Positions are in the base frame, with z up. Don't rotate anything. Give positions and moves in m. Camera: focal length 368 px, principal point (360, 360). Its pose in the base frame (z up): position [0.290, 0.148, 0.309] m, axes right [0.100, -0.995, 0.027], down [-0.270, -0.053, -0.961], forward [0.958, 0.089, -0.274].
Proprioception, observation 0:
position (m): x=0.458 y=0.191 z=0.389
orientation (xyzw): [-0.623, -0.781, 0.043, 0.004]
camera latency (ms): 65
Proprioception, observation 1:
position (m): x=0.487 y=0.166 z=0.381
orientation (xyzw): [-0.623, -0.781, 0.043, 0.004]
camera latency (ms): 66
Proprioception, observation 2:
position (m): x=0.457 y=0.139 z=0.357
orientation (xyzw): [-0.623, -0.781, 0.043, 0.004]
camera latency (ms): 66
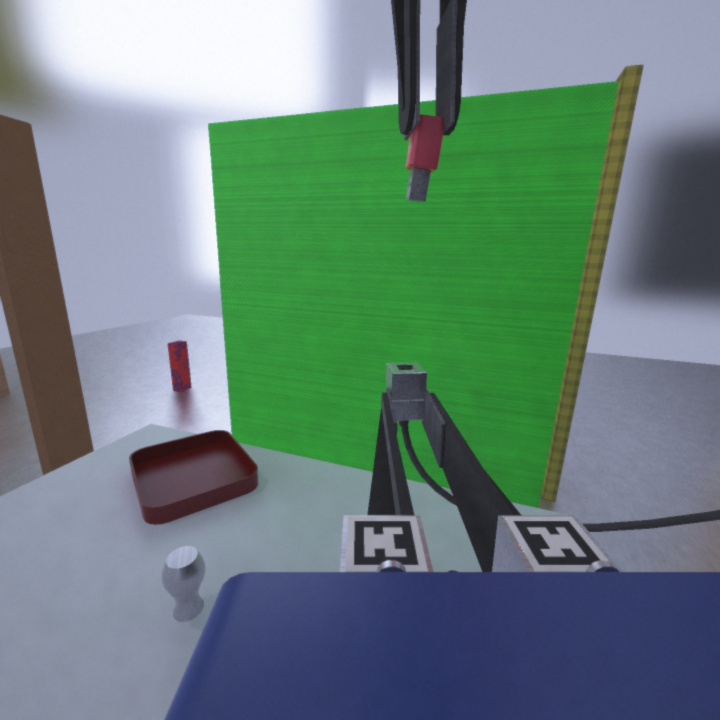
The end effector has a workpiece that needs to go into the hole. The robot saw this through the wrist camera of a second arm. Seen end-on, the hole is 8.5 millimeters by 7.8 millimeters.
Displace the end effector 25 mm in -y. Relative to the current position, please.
x=0.000 y=-0.025 z=0.000
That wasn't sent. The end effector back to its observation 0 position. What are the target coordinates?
x=0.458 y=0.191 z=0.389
